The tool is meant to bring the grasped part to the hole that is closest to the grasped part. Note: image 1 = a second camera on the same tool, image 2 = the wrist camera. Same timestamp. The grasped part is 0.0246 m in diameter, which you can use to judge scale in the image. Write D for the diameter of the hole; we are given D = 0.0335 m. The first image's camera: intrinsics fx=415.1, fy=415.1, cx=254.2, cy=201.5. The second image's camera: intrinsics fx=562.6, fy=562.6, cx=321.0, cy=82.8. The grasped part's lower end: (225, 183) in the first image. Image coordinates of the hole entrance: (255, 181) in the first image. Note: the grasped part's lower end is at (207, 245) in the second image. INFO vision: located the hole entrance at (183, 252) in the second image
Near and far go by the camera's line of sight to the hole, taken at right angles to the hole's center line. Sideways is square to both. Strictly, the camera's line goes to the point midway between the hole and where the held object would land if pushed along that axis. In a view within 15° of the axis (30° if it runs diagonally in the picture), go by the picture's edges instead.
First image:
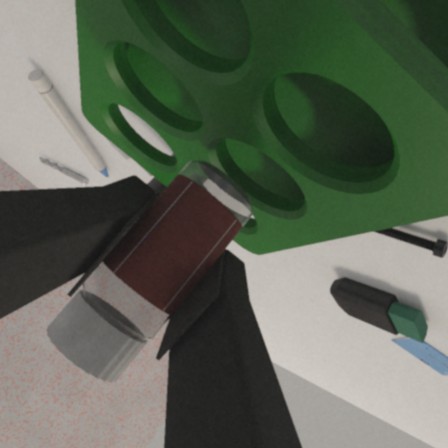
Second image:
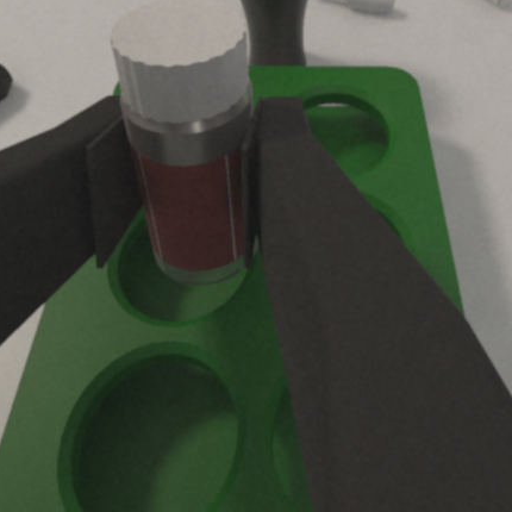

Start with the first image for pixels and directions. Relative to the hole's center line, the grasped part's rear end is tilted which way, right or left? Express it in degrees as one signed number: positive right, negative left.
-2.1

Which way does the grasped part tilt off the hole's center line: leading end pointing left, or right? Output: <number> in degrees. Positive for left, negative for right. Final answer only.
-2.1

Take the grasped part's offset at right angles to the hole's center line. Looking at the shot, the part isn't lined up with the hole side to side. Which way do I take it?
Right

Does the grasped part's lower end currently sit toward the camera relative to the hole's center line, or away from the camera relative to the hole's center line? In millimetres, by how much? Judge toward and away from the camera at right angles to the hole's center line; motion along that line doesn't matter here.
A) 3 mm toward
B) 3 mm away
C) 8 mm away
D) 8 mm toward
A

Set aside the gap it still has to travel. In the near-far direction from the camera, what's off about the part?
It's too near the camera.

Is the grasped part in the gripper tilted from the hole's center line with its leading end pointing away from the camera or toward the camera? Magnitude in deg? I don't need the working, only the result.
9.0° toward
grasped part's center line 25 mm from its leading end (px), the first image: (170, 248)
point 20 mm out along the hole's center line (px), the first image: (219, 230)
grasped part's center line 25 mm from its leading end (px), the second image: (198, 171)
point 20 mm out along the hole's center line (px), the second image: (170, 209)
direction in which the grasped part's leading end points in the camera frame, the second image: [-0.04, 0.80, 0.60]
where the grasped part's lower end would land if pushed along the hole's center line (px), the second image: (211, 261)
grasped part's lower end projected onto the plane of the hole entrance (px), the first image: (240, 164)

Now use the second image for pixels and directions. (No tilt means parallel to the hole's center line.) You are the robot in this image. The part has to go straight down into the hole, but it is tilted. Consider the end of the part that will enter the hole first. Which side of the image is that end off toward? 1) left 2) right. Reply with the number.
1

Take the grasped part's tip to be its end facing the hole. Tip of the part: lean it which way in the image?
Right
